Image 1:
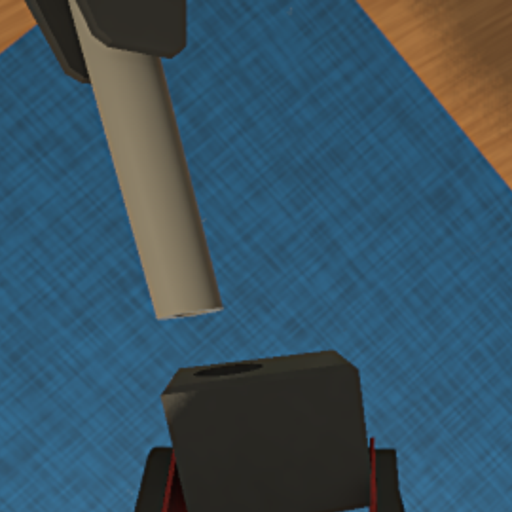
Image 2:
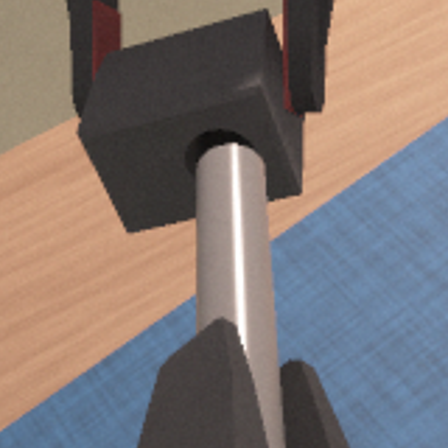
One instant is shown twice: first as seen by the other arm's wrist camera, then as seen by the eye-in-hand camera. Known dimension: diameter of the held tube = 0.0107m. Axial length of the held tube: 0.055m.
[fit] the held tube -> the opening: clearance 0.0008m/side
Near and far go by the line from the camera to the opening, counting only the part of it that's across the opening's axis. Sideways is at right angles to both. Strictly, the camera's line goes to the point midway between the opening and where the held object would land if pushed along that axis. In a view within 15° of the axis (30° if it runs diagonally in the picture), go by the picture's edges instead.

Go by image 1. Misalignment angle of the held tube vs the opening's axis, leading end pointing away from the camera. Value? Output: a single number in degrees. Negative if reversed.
-7
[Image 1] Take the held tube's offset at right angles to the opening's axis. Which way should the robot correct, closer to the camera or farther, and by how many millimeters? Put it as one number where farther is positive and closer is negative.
+4 mm
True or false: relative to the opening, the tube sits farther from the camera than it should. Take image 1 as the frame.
False
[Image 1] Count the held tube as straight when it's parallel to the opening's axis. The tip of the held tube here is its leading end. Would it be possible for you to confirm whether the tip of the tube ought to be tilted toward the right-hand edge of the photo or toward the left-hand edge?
It ought to be tilted toward the left-hand edge.
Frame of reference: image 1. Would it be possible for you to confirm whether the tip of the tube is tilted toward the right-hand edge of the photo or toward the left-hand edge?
It is tilted toward the right-hand edge.
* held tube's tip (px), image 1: [191, 313]
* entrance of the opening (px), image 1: [229, 369]
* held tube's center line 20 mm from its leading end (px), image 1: [157, 187]
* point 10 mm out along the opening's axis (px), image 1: [218, 314]
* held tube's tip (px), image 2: [230, 170]
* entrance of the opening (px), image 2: [221, 159]
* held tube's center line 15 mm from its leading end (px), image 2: [233, 238]
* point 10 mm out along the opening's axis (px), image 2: [216, 196]
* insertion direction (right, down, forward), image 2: [0.10, -0.59, 0.80]
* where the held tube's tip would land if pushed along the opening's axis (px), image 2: [235, 132]
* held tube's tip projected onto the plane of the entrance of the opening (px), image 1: [204, 376]
